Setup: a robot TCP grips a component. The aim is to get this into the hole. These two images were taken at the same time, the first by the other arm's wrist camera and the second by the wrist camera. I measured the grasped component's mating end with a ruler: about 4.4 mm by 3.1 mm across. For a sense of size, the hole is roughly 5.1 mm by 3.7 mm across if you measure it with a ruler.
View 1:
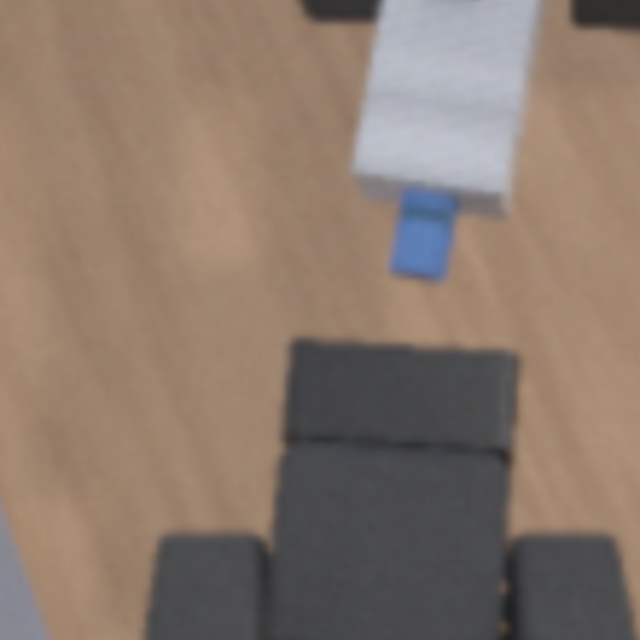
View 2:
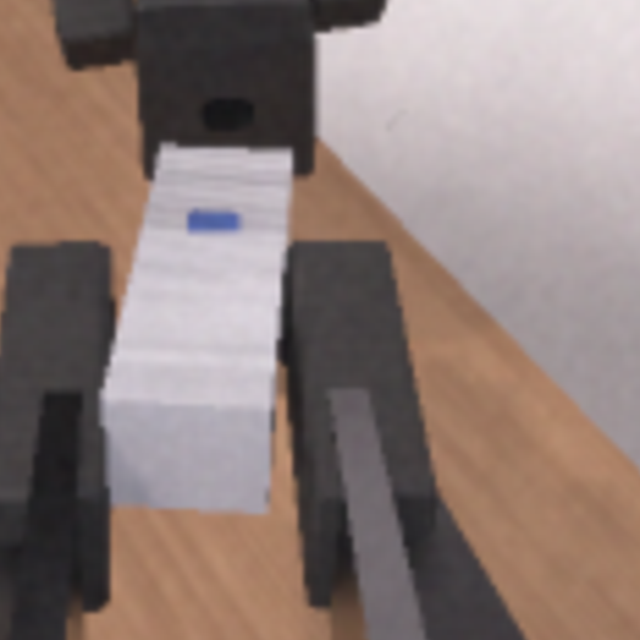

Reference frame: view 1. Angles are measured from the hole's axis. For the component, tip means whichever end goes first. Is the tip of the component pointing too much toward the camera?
No
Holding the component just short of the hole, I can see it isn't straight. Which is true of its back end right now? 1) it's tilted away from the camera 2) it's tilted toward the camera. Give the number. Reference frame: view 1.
2
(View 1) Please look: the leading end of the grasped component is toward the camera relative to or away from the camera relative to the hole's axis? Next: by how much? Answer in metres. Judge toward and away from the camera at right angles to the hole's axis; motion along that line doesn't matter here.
0.0002 m toward
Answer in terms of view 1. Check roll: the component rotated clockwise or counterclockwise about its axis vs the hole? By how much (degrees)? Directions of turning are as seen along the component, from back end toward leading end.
Unclear from this view: somewhere between 25 degrees clockwise and 9 degrees counterclockwise. A closer look or another angle would help.
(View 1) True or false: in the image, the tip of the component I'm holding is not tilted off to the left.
False
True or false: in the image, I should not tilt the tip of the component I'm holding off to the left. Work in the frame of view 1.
True
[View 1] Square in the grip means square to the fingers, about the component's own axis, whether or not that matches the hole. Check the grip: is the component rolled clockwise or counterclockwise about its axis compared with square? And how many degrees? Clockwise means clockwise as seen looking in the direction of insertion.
Can't tell exactly from this view: somewhere between 27 degrees clockwise and 8 degrees counterclockwise. I'd look again from closer, or from another side.
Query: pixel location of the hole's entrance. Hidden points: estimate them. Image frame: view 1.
(408, 375)
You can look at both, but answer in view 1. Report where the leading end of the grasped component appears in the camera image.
(417, 276)
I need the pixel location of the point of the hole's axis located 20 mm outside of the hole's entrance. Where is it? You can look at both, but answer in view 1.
(429, 133)
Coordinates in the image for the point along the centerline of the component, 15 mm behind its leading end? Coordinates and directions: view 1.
(451, 87)
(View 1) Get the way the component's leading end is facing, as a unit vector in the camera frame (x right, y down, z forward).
[-0.18, 0.98, 0.01]
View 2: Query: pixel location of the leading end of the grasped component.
(230, 162)
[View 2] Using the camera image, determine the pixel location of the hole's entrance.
(227, 114)
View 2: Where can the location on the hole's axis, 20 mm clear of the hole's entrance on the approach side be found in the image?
(236, 244)
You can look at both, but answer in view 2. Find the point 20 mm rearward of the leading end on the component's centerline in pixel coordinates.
(214, 271)
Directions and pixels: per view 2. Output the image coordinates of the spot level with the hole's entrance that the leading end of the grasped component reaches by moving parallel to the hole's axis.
(227, 113)
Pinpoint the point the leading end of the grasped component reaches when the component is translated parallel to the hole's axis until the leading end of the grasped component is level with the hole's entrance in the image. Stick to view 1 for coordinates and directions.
(408, 375)
